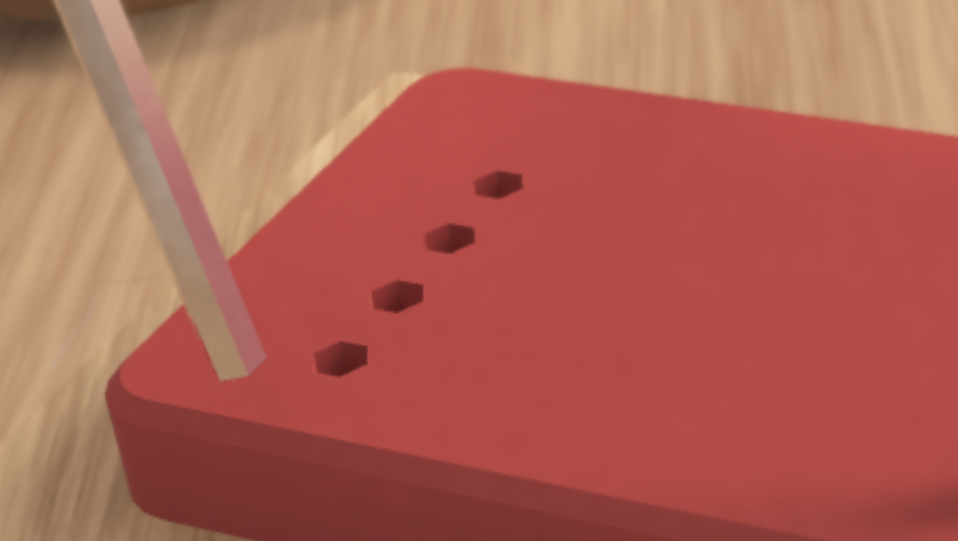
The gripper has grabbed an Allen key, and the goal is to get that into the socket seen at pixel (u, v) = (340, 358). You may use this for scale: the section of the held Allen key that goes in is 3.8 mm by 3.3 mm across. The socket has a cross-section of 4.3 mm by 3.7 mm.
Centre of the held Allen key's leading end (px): (240, 365)
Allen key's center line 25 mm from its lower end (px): (102, 38)
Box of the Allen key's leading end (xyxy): [213, 348, 266, 383]
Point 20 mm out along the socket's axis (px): (291, 106)
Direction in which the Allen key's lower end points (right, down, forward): [0.21, 0.84, 0.50]
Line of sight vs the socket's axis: 56 deg
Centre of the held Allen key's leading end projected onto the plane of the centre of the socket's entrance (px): (252, 422)
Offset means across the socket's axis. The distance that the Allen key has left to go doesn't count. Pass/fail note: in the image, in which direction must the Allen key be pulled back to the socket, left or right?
Right
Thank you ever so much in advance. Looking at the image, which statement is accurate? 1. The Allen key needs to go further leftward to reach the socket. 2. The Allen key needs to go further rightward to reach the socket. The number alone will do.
2
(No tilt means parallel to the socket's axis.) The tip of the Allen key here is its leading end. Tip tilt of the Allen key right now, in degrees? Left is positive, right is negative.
-9°
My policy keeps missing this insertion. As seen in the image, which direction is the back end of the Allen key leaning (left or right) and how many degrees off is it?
Left, 9 degrees
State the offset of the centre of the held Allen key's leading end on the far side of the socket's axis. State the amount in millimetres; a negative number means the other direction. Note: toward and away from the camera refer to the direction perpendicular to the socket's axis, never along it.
-5.0
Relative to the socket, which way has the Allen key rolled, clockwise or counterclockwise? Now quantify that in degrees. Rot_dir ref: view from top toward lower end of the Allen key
Counterclockwise, 22 deg
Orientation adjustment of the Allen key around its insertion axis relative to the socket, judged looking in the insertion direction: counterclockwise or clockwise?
clockwise
